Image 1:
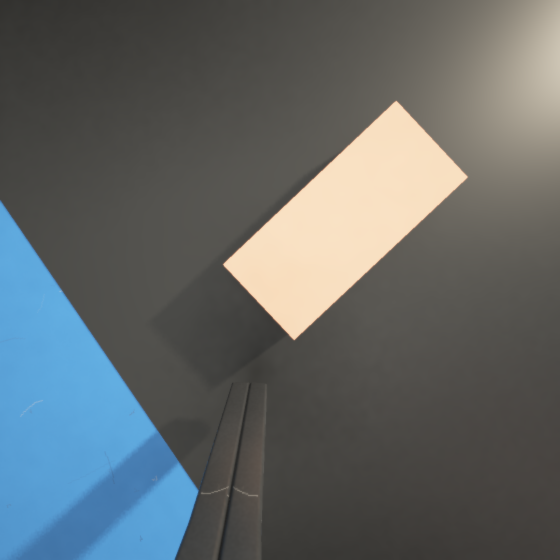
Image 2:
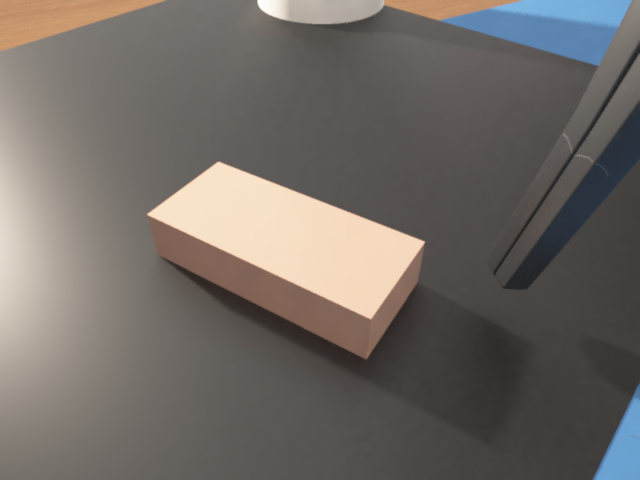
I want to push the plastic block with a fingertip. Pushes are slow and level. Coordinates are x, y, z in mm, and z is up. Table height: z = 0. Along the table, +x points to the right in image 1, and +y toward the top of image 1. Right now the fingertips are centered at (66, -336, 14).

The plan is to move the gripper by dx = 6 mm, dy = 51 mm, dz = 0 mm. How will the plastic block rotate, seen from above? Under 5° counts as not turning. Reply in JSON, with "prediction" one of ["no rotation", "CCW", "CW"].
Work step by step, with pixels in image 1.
The push goes from (249, 390) to (265, 250).
In image 1, it goes mostly up.
The center of mass is at (340, 225).
The push's line passes left of the center of mass.
Pushing up, left of the center of mass, turns it clockwise.
Answer: {"prediction": "CW"}

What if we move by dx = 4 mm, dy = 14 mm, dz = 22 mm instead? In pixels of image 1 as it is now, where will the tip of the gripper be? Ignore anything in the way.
(256, 369)

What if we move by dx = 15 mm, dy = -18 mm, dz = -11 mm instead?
(289, 426)
